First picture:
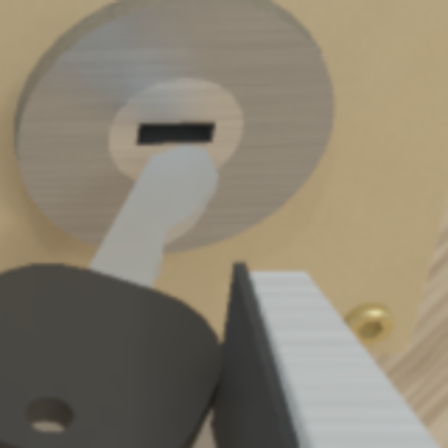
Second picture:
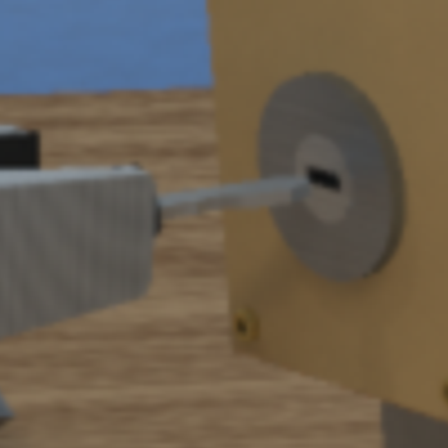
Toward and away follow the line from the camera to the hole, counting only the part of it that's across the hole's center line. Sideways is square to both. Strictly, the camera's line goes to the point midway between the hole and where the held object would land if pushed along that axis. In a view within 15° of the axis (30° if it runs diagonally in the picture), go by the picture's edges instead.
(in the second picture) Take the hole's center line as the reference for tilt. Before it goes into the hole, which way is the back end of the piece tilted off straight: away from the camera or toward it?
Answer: The back end is tilted 28° away from the camera.
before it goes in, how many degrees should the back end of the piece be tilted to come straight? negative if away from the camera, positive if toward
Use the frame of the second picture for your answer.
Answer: +28°
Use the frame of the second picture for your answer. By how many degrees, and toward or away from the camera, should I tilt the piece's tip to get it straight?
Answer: 28 degrees, away from the camera.
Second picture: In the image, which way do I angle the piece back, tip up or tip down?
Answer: Tip up
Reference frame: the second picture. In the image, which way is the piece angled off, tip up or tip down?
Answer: Tip down
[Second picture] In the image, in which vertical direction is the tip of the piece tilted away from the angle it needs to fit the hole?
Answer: Down
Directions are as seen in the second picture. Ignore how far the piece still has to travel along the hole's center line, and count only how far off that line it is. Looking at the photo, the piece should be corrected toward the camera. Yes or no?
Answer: No
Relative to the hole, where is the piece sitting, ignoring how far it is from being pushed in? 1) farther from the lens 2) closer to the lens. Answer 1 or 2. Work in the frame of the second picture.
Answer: 2
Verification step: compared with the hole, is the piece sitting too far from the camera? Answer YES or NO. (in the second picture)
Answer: NO
